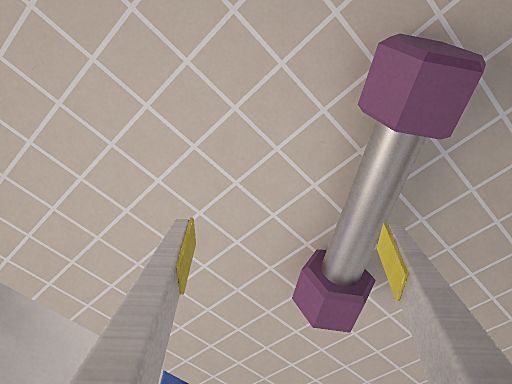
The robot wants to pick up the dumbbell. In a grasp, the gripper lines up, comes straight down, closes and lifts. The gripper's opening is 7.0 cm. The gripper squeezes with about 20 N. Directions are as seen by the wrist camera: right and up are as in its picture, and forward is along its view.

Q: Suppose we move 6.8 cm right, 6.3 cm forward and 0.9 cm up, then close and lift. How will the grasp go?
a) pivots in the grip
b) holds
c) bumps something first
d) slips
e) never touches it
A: b

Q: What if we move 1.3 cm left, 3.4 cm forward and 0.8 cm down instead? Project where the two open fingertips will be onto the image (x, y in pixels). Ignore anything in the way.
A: [179, 239] and [327, 243]

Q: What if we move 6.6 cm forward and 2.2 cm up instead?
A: [214, 178] and [339, 181]

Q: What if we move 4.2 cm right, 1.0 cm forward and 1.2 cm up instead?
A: [302, 198] and [475, 202]

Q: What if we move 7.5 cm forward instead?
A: [216, 217] and [336, 220]
